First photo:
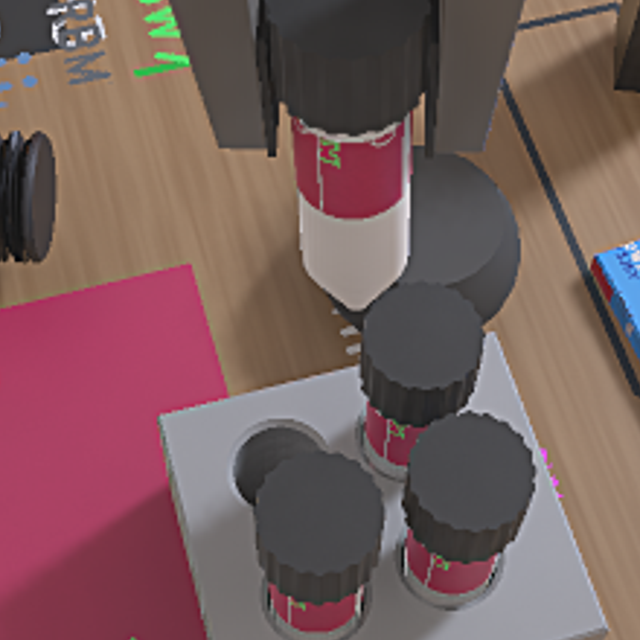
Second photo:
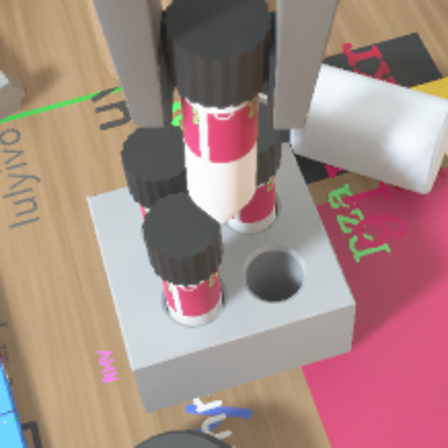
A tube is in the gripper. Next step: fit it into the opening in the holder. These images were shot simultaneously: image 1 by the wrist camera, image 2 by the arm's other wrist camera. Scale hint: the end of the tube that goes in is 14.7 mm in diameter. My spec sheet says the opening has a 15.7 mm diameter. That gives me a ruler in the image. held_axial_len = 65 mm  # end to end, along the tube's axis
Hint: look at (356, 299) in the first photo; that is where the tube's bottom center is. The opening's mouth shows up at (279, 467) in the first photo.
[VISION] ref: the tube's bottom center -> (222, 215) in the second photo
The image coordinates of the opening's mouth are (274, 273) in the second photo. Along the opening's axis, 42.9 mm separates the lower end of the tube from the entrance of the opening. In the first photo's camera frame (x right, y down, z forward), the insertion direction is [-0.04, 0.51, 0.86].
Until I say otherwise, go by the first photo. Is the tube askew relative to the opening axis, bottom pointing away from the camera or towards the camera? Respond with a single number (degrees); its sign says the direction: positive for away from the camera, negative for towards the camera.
-2
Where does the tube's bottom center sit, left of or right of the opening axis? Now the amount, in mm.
11.2 mm right
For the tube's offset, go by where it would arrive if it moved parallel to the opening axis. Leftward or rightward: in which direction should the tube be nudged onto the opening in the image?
Leftward
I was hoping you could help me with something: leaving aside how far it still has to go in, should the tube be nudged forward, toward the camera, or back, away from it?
forward
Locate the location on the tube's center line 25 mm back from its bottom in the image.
(353, 202)
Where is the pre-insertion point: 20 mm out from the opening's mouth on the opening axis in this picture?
(278, 417)
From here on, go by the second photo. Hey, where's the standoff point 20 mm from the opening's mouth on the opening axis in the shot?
(273, 234)
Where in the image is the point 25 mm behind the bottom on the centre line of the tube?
(221, 152)
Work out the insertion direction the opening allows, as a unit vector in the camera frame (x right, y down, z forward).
[0.06, 0.56, 0.83]
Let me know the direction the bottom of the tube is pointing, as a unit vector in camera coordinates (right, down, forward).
[0.01, 0.53, 0.85]
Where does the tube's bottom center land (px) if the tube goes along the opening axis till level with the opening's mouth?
(232, 303)
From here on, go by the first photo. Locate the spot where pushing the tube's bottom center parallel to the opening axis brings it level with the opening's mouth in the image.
(347, 421)
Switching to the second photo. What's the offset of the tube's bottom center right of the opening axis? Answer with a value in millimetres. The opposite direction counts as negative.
-11.6
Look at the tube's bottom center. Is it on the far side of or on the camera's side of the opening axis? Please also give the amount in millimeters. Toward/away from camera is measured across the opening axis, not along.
8.0 mm to the camera's side
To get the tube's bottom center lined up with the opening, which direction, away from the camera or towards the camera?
away
